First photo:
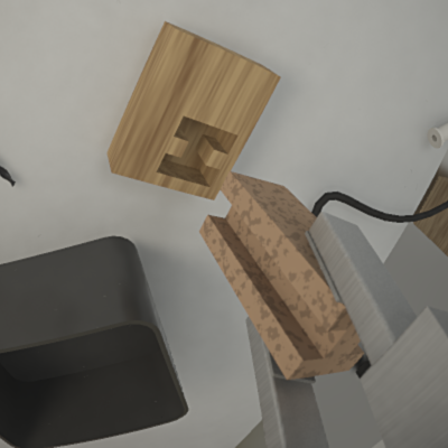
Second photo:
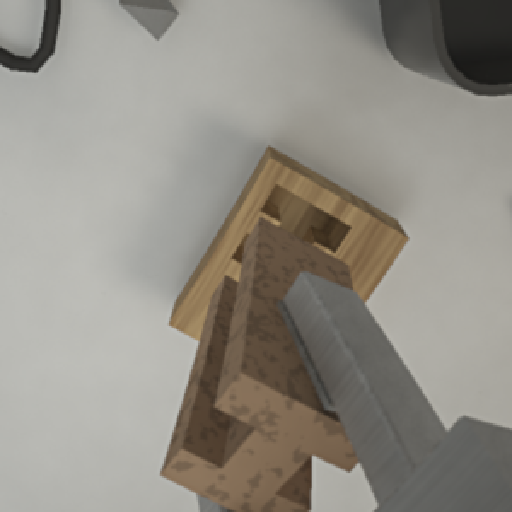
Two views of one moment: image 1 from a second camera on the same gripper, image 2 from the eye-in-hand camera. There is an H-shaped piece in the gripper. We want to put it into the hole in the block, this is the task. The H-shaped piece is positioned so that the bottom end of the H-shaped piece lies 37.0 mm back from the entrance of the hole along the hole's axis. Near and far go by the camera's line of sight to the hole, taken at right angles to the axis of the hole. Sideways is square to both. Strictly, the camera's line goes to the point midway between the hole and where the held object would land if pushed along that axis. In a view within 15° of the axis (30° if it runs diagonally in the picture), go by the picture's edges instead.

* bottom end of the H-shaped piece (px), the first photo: (242, 208)
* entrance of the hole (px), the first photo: (197, 153)
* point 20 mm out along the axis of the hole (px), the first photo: (213, 178)
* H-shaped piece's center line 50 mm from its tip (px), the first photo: (318, 305)
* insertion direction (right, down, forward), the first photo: [-0.24, -0.45, 0.86]
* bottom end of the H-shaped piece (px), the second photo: (278, 281)
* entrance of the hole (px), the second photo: (291, 243)
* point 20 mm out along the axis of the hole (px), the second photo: (295, 269)
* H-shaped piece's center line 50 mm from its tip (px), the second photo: (271, 407)
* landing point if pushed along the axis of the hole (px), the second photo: (274, 231)
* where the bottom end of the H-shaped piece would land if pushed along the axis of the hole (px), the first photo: (209, 158)
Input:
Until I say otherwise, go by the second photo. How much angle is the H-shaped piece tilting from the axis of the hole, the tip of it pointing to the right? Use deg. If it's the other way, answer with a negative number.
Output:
+3
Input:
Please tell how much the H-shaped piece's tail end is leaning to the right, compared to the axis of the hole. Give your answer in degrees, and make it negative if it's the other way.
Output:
-3
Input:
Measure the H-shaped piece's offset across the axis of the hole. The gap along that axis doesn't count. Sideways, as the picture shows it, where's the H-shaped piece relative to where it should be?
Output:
Too far left
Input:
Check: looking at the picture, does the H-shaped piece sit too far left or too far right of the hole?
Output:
Too far left
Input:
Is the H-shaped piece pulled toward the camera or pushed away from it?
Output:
pulled
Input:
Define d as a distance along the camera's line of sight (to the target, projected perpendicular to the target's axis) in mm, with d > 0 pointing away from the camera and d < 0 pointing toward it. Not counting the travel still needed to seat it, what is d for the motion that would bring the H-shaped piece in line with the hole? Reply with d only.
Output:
4.4
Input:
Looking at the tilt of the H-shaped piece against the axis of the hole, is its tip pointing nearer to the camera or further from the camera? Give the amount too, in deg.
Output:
nearer, 2°
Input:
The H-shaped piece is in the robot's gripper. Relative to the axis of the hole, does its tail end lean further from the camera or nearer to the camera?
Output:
further
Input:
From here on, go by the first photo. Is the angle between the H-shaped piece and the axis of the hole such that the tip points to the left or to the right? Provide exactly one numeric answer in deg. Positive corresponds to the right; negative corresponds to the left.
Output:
-3
